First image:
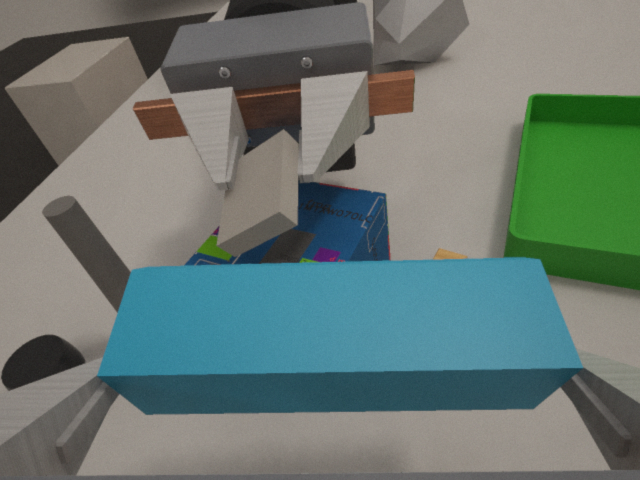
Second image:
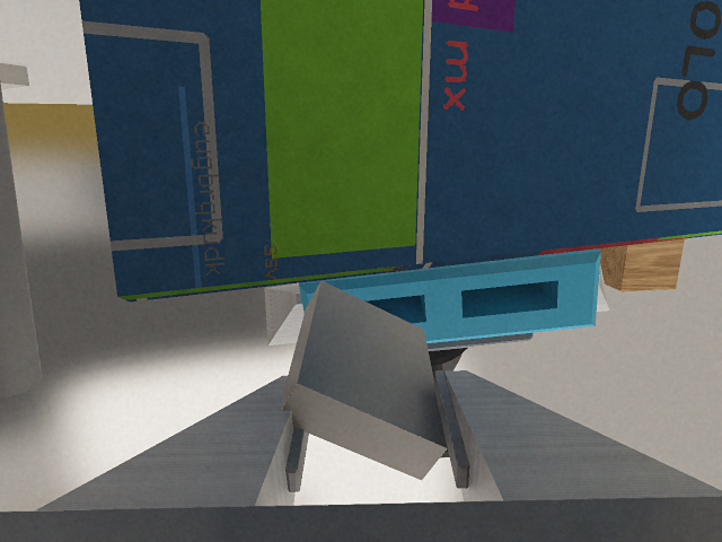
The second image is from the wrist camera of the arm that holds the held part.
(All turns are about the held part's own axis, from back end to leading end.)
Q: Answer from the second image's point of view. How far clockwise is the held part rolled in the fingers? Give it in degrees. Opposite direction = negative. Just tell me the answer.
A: 30

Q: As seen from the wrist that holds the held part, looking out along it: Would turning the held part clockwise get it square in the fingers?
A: No

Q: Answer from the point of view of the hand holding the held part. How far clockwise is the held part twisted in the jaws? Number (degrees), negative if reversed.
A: 30

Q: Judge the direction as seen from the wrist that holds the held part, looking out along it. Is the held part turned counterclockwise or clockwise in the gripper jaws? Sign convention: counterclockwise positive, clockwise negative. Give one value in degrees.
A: -30

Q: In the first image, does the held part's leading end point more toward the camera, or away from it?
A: Toward
